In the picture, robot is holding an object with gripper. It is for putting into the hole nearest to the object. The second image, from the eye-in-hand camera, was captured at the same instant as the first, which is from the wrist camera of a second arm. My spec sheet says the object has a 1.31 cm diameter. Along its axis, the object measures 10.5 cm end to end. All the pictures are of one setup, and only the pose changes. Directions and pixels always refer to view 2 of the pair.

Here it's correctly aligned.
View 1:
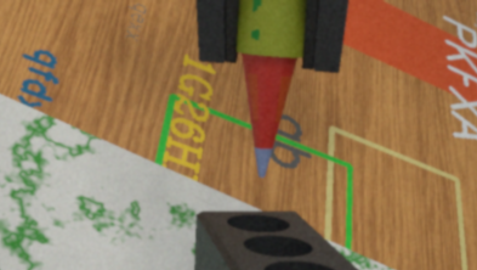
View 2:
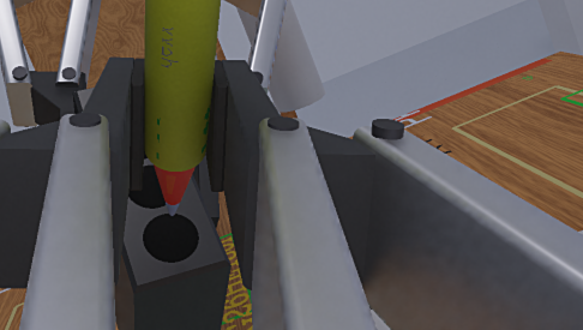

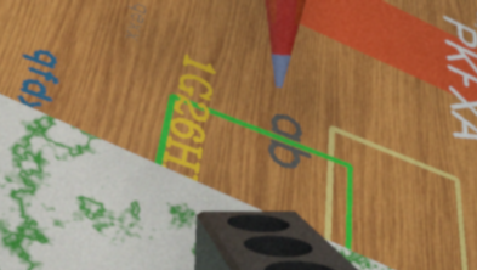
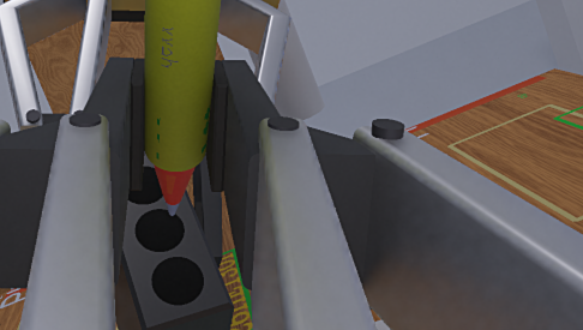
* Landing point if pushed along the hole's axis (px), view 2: (168, 276)

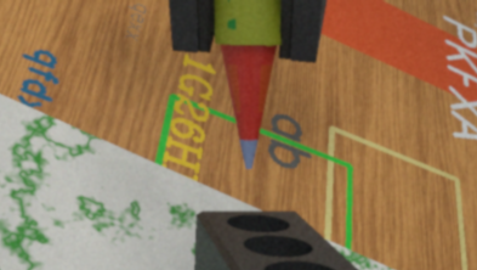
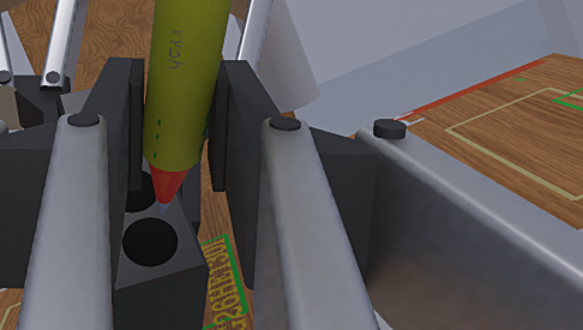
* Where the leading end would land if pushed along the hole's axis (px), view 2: (161, 239)
